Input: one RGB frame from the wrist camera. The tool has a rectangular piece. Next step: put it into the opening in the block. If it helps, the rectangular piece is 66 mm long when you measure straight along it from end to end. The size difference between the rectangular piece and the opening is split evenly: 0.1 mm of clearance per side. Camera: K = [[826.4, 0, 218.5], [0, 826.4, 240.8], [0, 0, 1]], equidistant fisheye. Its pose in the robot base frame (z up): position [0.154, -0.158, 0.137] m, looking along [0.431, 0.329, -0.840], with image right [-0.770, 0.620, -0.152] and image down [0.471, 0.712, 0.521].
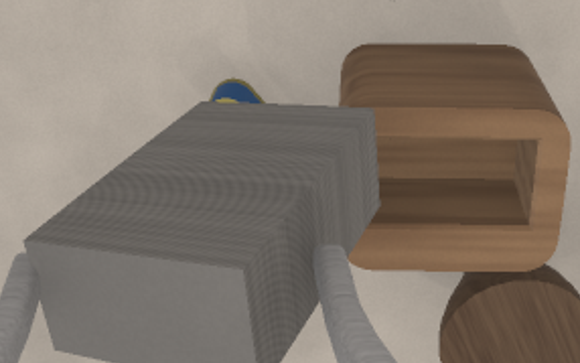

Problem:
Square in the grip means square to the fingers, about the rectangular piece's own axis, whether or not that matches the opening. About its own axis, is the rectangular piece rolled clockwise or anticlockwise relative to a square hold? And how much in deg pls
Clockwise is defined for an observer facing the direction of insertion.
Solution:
Anticlockwise, 7°
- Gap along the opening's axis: 9.8 mm
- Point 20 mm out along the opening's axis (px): (459, 227)
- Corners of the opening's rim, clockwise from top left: (365, 140), (539, 142), (529, 227), (365, 225)

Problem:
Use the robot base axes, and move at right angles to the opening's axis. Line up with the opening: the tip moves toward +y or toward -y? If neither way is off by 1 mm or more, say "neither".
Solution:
+y
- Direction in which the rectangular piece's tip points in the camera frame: [0.44, -0.48, 0.76]

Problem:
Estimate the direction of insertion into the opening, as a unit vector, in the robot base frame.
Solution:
[0.00, 0.00, -1.00]
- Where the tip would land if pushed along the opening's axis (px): (292, 134)
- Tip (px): (289, 152)

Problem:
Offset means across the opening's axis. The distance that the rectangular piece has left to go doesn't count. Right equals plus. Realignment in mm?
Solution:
37.0 mm
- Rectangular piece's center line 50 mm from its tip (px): (182, 266)

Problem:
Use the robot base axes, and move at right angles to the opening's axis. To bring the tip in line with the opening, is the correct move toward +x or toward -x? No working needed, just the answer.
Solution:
-x
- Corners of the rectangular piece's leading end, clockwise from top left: (201, 101), (374, 108), (380, 205), (214, 191)
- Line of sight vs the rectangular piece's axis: 33°

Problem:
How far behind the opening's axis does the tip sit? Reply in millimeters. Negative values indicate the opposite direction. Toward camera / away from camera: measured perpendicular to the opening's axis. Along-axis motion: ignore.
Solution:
-14.1

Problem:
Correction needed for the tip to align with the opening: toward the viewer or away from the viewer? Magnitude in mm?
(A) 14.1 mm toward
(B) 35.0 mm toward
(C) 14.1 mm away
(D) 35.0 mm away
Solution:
C

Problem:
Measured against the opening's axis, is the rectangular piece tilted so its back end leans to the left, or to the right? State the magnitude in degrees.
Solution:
Left, 17°

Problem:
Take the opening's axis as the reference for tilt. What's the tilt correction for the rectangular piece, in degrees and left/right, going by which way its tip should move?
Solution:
17° left

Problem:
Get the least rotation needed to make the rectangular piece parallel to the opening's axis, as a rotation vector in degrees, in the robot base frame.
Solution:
[-10, -14, 0]

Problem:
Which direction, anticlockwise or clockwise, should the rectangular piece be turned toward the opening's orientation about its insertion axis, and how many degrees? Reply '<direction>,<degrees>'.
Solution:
clockwise,4

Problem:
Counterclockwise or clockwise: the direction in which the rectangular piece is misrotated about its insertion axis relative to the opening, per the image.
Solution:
counterclockwise
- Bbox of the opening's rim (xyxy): [365, 140, 539, 227]
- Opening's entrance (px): (451, 184)
